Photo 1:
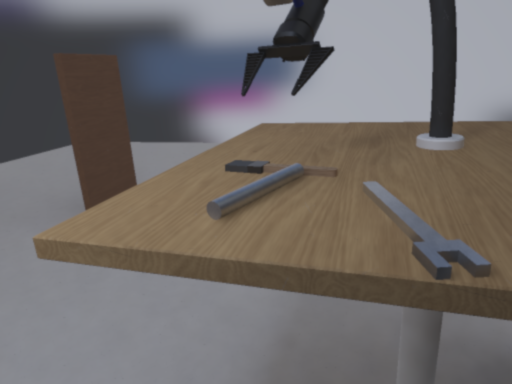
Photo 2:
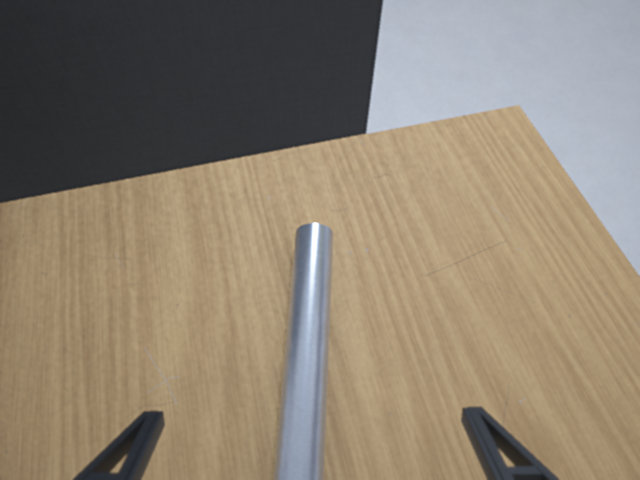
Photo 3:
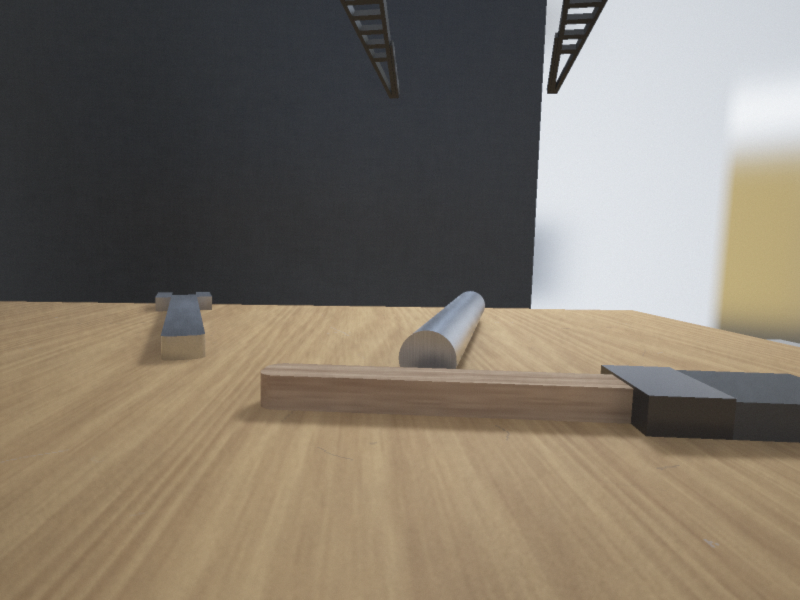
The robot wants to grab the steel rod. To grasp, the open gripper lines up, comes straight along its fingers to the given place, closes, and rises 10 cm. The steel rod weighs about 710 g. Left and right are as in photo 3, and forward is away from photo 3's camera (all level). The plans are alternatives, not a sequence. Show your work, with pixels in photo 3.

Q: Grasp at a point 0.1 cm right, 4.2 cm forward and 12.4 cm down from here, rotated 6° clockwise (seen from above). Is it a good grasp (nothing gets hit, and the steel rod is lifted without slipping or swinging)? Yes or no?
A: Open fingertips: [398, 317] and [516, 324]
Their height above the table: 1.2 cm
Way in: clear.
The fingers overlap it by 2.0 cm from their tips.
Width at the pads: 2.3 cm
Once gripped, the pads press on it head-on.
Weight: about 710 g
Center of mass: [456, 323]
The pads can hold that.
Answer: Yes

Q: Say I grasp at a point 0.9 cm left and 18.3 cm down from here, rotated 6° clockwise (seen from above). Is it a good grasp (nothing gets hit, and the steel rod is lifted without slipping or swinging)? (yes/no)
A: Open fingertips: [377, 428] and [511, 445]
Their height above the table: -4.7 cm
Way in: a finger hits the paintbrush at [529, 371].
Answer: no
